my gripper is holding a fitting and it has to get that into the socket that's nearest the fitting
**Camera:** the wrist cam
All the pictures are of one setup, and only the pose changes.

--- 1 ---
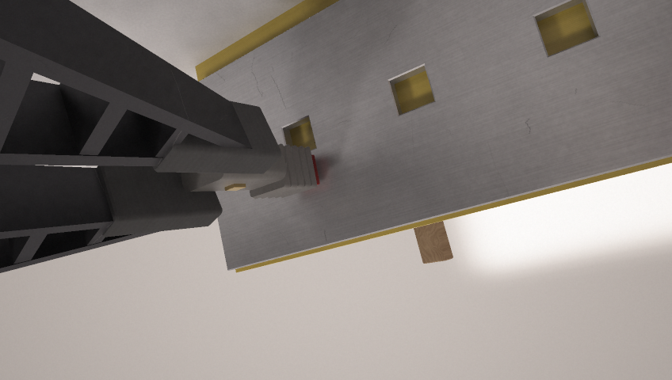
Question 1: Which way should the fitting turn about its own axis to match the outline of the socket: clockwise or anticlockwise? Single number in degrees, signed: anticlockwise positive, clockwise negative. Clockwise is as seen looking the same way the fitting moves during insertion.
3.1
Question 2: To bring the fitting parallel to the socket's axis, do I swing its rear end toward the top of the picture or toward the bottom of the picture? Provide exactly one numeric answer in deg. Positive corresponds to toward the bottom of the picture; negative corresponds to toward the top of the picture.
-3.8
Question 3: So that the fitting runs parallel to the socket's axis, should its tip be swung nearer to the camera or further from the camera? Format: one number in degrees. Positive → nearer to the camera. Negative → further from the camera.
-7.7
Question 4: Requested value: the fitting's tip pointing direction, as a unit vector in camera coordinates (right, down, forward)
[0.60, -0.02, 0.80]

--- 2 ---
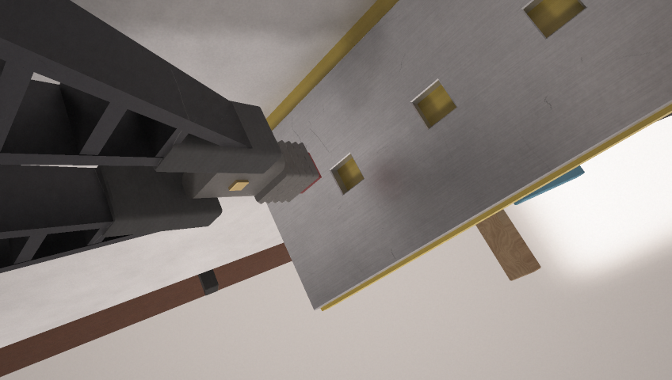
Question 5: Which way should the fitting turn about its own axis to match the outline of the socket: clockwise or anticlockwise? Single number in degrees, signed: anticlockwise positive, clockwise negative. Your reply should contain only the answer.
0.0
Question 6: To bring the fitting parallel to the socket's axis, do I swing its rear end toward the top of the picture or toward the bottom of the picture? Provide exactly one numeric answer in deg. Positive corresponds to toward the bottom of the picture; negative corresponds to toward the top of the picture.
0.0
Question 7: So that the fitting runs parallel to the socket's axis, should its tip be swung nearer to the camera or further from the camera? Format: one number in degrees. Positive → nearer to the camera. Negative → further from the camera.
0.0
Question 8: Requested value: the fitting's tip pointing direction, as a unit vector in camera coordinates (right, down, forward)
[0.60, -0.02, 0.80]

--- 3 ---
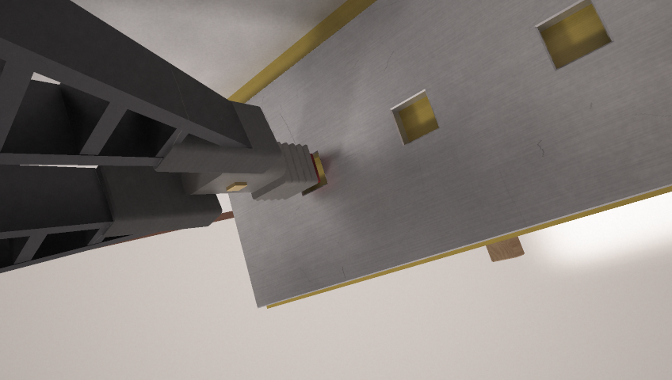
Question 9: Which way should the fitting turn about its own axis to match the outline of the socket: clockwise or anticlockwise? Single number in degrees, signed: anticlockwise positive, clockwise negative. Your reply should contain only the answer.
0.0
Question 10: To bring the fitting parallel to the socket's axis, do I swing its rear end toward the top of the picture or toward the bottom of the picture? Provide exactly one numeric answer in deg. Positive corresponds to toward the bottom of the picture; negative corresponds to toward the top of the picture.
0.1
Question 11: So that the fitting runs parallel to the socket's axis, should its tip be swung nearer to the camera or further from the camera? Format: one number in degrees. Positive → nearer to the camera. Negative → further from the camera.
0.2
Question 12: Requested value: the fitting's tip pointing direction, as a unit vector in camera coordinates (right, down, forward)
[0.60, -0.02, 0.80]

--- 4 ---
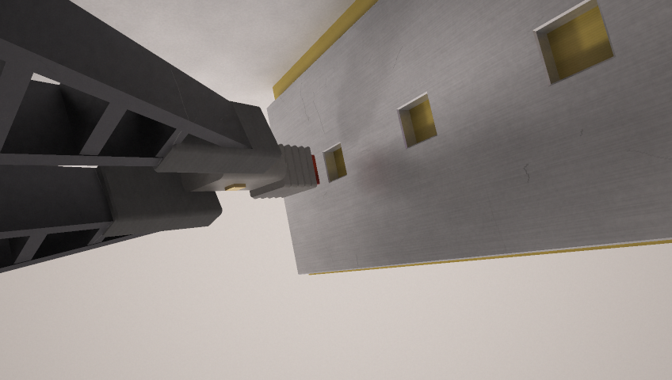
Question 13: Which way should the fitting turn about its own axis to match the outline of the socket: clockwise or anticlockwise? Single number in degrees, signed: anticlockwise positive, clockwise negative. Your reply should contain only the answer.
0.3
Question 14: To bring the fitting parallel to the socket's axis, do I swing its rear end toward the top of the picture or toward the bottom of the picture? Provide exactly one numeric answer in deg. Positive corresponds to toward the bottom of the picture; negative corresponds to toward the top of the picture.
4.4
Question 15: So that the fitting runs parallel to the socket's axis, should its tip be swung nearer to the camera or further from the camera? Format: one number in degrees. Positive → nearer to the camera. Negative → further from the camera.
18.8
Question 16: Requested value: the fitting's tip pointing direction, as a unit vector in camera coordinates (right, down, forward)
[0.60, -0.02, 0.80]

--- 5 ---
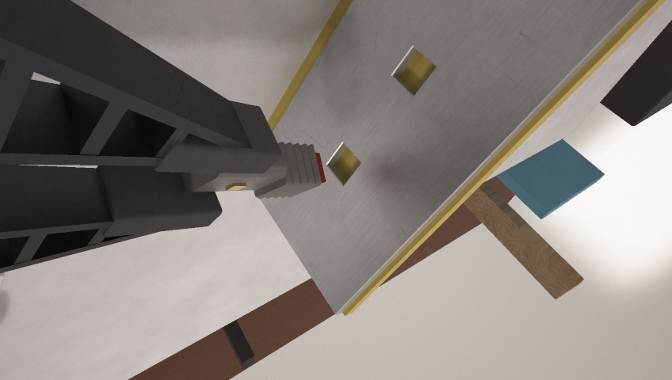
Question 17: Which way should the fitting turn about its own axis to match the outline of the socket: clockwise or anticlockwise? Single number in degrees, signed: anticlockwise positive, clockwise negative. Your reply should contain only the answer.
29.1
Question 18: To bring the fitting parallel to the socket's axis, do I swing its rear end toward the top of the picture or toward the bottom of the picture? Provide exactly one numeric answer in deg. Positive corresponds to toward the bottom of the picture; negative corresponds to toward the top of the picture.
-0.4
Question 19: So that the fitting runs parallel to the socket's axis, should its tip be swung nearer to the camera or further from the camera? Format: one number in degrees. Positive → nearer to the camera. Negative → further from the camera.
-2.6
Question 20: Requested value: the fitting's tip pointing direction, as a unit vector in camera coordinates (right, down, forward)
[0.66, -0.03, 0.75]
